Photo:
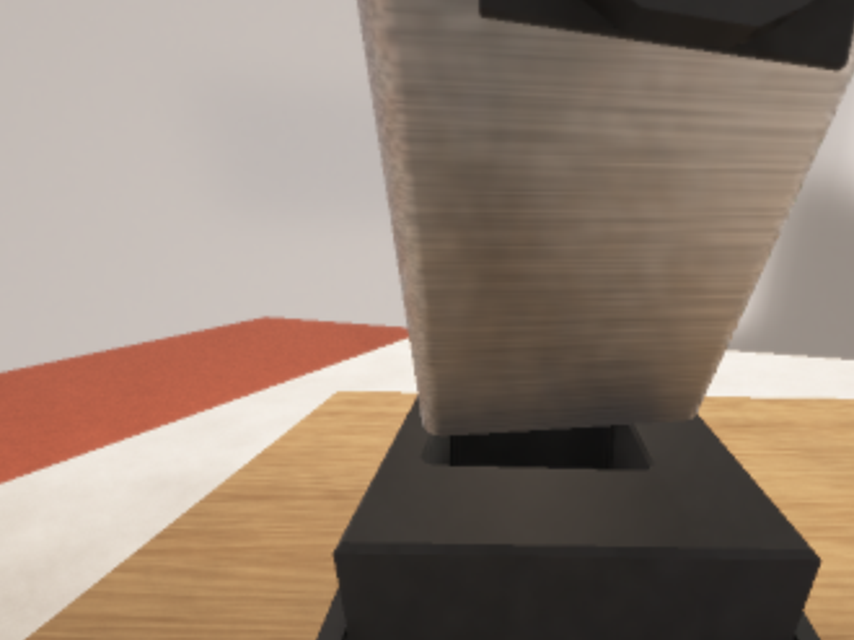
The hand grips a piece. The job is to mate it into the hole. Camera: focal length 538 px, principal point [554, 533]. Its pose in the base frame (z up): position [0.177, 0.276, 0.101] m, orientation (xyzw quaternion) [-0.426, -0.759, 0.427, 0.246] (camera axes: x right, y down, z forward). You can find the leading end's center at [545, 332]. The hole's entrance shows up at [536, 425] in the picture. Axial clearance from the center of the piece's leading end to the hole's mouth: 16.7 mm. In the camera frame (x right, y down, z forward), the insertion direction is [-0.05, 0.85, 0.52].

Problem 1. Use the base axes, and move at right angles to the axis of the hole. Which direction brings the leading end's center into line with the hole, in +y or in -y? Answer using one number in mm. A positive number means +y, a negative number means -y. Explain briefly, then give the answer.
Move right ≈ -0.8 mm, along [-0.53, 0.85, -0.04]
Move away from the camera ≈ 13.3 mm, along [-0.85, -0.53, 0.01]
y: -0.8 × 0.85 + 13.3 × -0.53 = -7.7 mm
So: -7.7

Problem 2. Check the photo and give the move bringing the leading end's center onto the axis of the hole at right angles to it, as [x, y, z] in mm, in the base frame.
[-10.9, -7.6, 0.1]

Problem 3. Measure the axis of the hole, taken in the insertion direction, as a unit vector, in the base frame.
[0.02, -0.04, -1.00]

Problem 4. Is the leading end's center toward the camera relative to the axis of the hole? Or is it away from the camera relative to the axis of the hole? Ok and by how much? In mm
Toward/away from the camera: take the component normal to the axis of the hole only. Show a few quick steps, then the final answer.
Leading end at [545, 332], hole at [536, 425]
Gap along the axis ≈ 16.7 mm
Pushed straight in, it lands at [540, 459]
Its miss has a component of 33.5 px toward the camera
Scale that way ≈ 2.52 px/mm
Offset = 33.5 / 2.52 = 13.3 mm
So: 13.3 mm toward

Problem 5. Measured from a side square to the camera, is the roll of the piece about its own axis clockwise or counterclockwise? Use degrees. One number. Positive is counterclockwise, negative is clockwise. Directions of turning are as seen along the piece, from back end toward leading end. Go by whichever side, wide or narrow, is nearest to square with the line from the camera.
13

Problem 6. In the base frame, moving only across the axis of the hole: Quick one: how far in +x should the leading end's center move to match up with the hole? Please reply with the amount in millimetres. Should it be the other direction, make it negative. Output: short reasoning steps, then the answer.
Move right ≈ -0.8 mm, along [-0.53, 0.85, -0.04]
Move away from the camera ≈ 13.3 mm, along [-0.85, -0.53, 0.01]
x: -0.8 × -0.53 + 13.3 × -0.85 = -10.9 mm
So: -10.9

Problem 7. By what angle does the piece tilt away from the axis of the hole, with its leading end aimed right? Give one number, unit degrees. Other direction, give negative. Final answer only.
-3

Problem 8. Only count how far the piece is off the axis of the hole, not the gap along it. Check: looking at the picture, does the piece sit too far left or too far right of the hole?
Too far right

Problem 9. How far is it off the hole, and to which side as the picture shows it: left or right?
0.8 mm to the right

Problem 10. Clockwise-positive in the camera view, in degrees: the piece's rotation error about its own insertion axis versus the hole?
-9°

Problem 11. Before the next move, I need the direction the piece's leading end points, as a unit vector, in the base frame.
[-0.35, -0.32, -0.88]

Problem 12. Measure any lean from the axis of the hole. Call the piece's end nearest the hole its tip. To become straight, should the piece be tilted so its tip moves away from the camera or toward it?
It should be tilted so its tip moves toward the camera.

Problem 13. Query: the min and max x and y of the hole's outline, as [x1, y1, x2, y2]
[422, 393, 653, 469]

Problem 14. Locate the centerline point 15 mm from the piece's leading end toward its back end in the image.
[559, 205]

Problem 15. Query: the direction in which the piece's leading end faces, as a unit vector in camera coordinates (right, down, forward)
[-0.10, 0.52, 0.85]

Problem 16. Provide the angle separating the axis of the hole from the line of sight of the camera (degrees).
70
